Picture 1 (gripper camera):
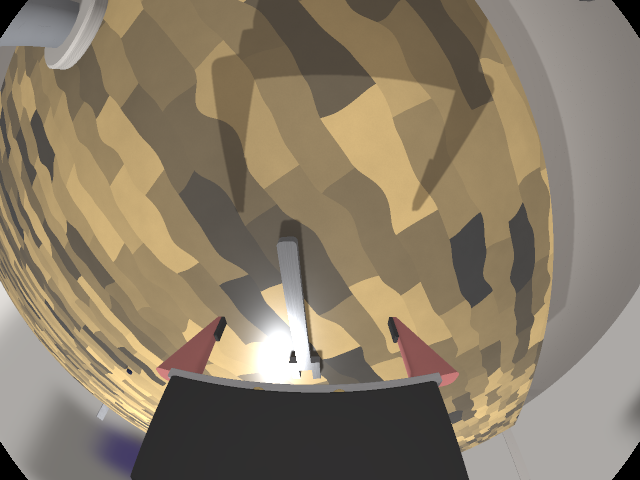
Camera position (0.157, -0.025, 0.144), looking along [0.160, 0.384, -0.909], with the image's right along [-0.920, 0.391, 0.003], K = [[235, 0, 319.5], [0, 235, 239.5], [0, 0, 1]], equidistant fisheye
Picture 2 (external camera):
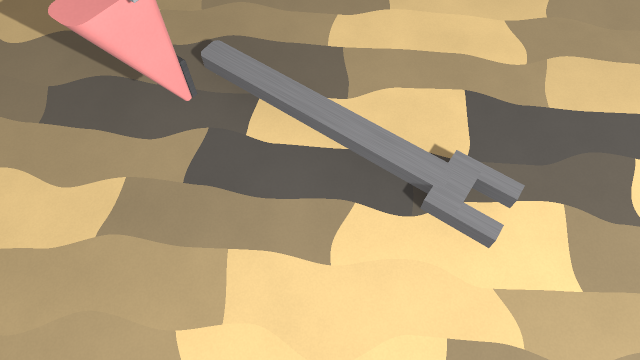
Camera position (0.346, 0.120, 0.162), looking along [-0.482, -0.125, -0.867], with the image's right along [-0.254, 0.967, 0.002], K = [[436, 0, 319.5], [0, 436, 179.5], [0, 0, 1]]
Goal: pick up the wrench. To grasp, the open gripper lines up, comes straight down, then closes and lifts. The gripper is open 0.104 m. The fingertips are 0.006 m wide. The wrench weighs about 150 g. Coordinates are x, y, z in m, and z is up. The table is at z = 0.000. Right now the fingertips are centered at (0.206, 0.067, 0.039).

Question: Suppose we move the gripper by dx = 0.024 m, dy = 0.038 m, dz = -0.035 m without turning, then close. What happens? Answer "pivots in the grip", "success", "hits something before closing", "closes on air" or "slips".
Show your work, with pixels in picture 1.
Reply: Open fingertips: (242, 328) and (362, 329)
Their height above the table: 0.004 m
Way in: clear.
The fingers overlap it by 0.004 m from their tips.
Width at the pads: 0.012 m
Once gripped, the pads press on it head-on.
Weight: about 150 g
Center of mass: (299, 331), 0.001 m horizontally from the middle of where it's gripped
The pads can hold that.
Answer: success
